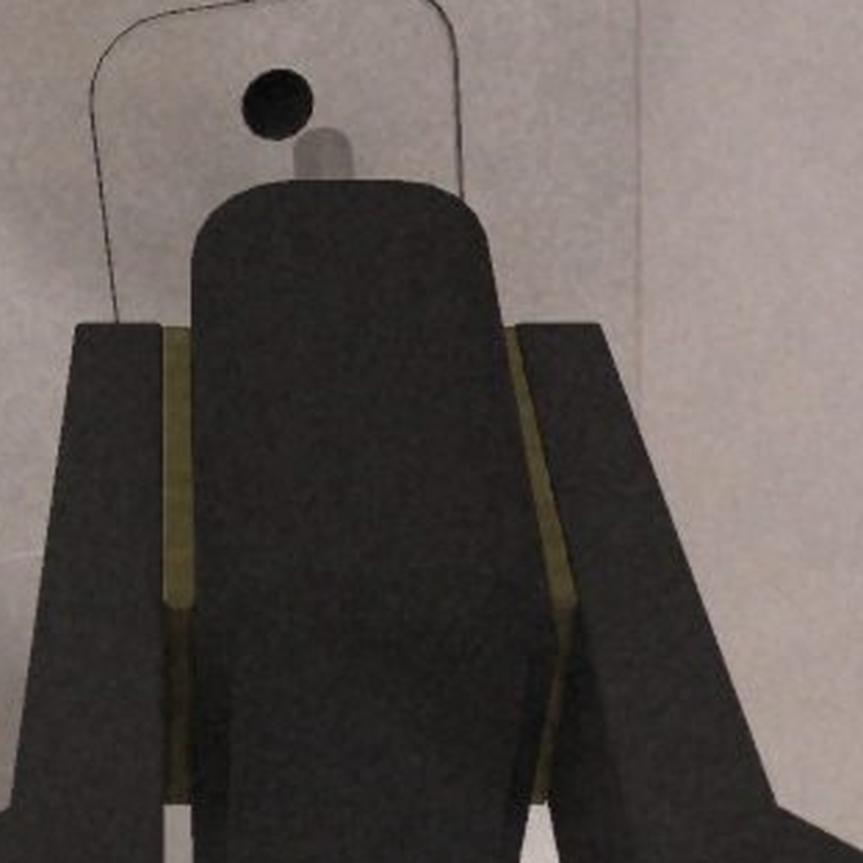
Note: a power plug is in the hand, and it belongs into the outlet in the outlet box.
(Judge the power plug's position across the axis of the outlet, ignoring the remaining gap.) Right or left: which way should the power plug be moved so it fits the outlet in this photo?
left
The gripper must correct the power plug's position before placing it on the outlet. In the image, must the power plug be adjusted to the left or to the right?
To the left
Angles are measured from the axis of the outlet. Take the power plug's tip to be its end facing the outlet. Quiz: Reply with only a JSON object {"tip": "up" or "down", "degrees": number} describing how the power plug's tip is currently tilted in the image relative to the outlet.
{"tip": "up", "degrees": 17}
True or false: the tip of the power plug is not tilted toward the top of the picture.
False
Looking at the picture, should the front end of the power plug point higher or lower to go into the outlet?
lower
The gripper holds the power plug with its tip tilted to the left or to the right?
The tip is tilted to the right.
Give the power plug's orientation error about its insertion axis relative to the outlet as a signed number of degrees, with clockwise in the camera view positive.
4°
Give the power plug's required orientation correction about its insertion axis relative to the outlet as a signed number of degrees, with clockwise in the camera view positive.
-4°
